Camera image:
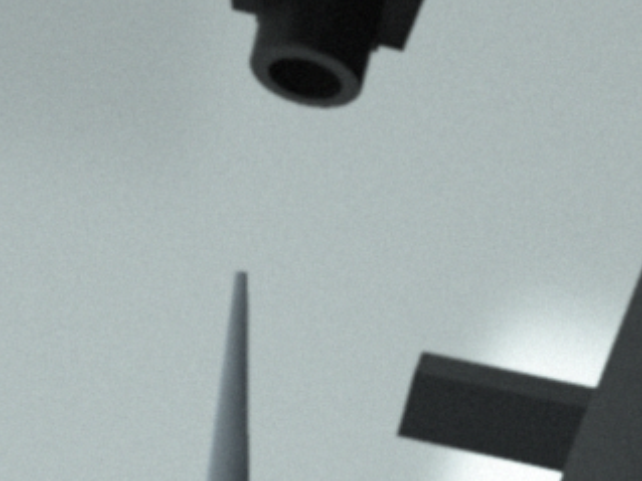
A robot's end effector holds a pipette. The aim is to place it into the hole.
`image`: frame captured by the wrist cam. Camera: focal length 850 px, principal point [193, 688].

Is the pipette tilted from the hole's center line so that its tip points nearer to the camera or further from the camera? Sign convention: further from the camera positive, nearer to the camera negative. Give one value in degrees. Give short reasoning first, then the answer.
If it were straight, the pipette would be seen about 76° from end-on
It's seen about 76° from end-on
Its tail end leans 76 - 76 = 0°
=> 0

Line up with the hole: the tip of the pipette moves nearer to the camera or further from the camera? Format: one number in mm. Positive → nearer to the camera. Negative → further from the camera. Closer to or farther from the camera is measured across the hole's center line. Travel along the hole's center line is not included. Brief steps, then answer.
Tip at [241, 272], hole at [304, 79]
Gap along the axis ≈ 31.4 mm
Pushed straight in, it lands at [291, 67]
Its miss has a component of 7.4 px nearer to the camera
Scale that way ≈ 3.06 px/mm
Offset = 7.4 / 3.06 = 2.4 mm
=> -2.4

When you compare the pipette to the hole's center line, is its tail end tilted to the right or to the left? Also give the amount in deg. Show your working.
Tip at [241, 272]
30 mm back along its center line: [228, 456]
If it were straight, that would be at [198, 451]
The difference has a component of 31.2 px to the right
At about 5.67 px/mm, that's 31.2 / 5.67 = 5.5 mm
Its tail end leans asin(5.5 / 30) = 11° that way, so its tip points to the left
=> Right, 11 deg

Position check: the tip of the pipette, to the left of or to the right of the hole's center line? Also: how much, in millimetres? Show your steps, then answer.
Tip at [241, 272], hole at [304, 79]
Gap along the axis ≈ 31.4 mm
Pushed straight in, it lands at [291, 67]
Its miss has a component of 16.0 px to the left
Scale that way ≈ 6.17 px/mm
Offset = 16.0 / 6.17 = 2.6 mm
=> Left, 2.6 mm

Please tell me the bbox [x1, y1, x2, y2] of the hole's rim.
[267, 57, 342, 99]
